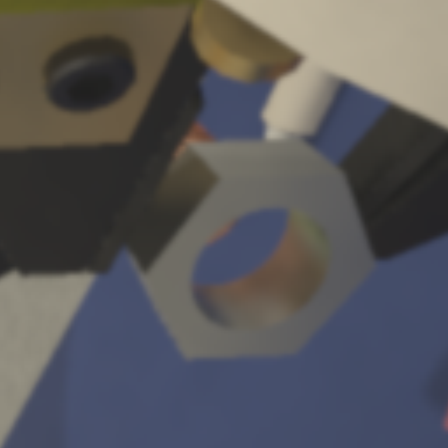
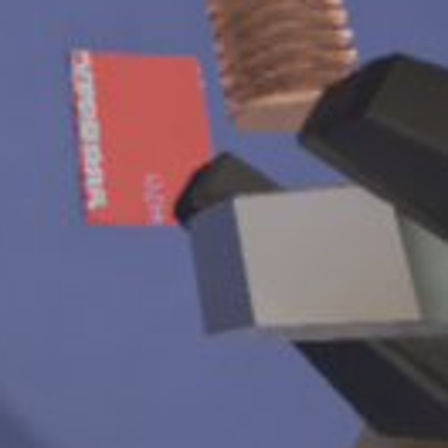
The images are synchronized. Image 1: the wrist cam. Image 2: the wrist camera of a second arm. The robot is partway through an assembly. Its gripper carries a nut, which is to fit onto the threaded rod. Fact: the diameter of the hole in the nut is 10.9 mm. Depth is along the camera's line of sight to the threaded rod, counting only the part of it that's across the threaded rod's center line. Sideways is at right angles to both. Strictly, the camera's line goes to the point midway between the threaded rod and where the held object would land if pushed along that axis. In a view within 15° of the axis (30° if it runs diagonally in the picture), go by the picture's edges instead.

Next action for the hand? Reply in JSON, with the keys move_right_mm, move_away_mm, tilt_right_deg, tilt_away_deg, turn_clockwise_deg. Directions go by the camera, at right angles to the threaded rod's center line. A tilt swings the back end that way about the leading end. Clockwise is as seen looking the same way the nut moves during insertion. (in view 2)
{"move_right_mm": -0.1, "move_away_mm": -0.2, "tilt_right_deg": 0, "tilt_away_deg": 0, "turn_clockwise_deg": 0}
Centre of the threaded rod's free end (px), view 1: (197, 202)
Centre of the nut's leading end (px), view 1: (223, 229)
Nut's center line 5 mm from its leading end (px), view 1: (244, 253)
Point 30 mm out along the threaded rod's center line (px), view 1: (341, 366)
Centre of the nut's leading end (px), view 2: (318, 207)
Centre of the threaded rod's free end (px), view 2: (297, 116)
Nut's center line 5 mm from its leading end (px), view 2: (334, 278)
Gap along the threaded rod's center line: 7 mm
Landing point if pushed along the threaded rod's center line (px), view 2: (299, 117)
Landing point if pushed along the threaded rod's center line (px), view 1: (198, 200)
